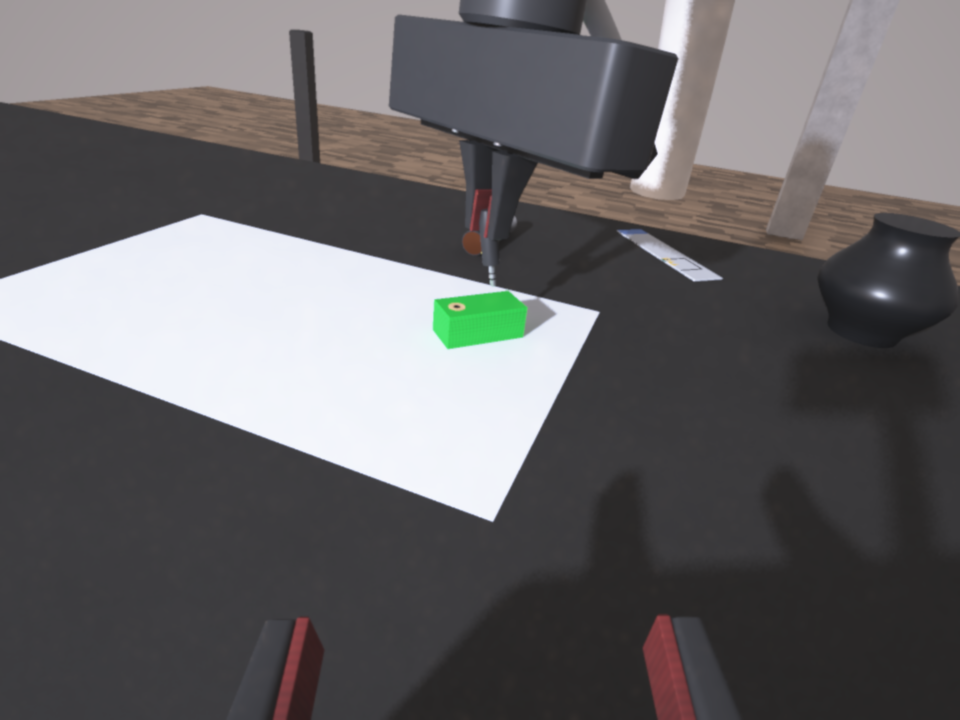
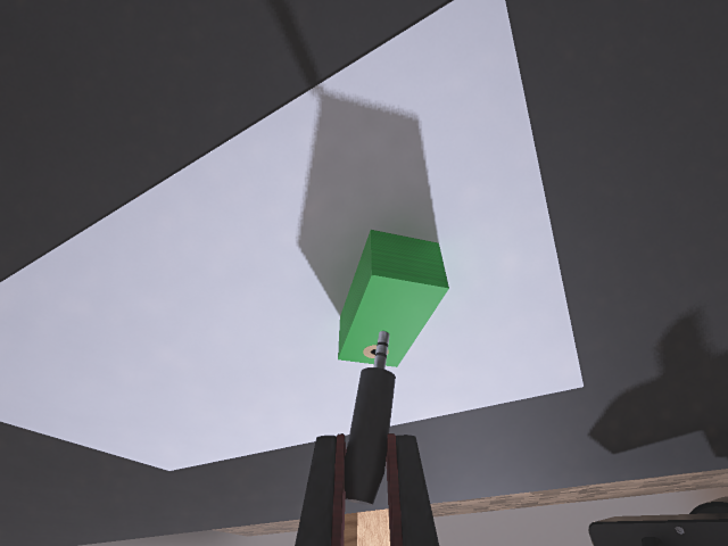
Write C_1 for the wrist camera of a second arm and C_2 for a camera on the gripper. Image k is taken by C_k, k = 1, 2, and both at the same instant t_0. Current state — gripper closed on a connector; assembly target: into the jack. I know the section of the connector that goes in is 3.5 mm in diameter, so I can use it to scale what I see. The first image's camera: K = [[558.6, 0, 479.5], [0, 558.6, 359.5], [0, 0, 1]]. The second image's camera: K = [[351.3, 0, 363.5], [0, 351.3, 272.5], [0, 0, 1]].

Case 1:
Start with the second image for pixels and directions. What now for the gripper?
Swing the connector's rear end 10.2° right and 4.7° towards the camera, pivoting on its tip. Shift the connector 3.2 mm left and 25.5 mm away from the camera. Then guide it straight in.

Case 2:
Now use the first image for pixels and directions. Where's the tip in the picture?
(493, 285)

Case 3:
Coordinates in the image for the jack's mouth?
(456, 306)

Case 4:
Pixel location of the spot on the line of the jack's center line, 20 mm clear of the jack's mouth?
(459, 275)

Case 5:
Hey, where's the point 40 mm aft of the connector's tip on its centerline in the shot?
(487, 219)

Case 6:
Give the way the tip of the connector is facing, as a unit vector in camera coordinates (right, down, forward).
[0.09, 0.88, 0.46]

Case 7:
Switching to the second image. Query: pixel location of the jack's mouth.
(375, 351)

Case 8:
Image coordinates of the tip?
(384, 332)

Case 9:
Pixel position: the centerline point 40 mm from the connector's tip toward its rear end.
(363, 476)

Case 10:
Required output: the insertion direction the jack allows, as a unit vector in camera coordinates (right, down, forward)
[-0.01, -0.72, 0.69]

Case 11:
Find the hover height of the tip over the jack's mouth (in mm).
8.5 mm

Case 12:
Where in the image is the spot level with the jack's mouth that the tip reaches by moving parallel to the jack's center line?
(383, 310)

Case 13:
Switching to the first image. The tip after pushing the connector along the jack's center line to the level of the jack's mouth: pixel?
(491, 298)
